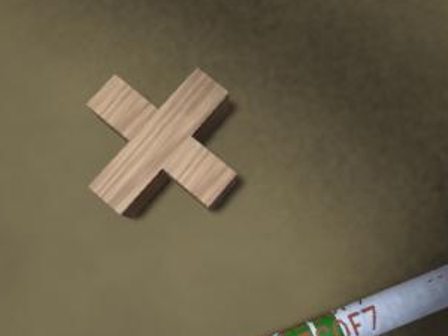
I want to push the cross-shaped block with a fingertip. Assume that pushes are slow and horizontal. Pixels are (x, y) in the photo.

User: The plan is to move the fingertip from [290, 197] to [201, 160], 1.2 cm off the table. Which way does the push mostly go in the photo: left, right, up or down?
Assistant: left

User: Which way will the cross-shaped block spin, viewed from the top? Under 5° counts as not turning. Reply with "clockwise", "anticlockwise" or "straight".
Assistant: straight
